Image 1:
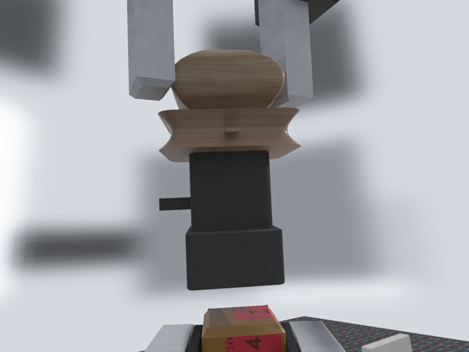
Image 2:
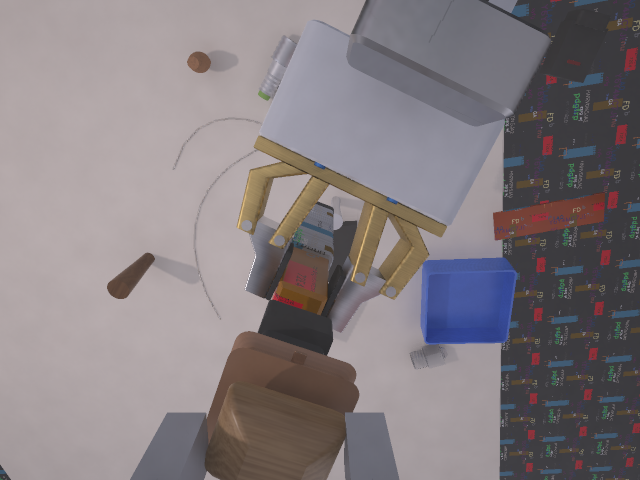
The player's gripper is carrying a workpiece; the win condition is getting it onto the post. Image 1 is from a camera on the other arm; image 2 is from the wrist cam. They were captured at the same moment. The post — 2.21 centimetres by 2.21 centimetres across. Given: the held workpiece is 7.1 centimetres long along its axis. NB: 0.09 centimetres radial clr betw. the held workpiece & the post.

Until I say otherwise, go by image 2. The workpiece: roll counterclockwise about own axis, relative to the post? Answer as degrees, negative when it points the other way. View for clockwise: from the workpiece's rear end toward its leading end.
1

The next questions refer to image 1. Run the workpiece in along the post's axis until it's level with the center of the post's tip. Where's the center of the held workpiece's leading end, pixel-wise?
[234, 309]

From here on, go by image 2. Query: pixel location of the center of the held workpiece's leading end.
[290, 337]

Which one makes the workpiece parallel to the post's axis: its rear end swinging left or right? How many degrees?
Left, 1 degree

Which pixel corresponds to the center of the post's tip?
[295, 312]

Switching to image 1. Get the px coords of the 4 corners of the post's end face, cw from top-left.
[207, 308], [267, 304], [279, 323], [206, 328]

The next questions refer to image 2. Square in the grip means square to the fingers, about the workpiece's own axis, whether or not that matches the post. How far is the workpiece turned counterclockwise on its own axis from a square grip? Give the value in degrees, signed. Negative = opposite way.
-20

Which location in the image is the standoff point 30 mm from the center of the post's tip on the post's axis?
[287, 351]

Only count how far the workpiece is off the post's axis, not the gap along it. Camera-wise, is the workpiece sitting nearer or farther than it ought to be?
farther

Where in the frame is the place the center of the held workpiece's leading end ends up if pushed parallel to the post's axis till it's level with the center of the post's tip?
[293, 325]

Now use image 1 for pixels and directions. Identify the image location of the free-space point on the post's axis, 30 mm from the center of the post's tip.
[236, 212]

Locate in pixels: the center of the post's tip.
[240, 315]

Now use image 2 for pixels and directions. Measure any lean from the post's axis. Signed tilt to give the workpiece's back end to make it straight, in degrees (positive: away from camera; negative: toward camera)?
+5°

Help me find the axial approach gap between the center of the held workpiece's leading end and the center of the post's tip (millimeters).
10.3 mm

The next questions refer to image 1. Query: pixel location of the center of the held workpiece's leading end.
[233, 275]

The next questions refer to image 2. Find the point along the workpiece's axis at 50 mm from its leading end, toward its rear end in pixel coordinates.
[279, 417]
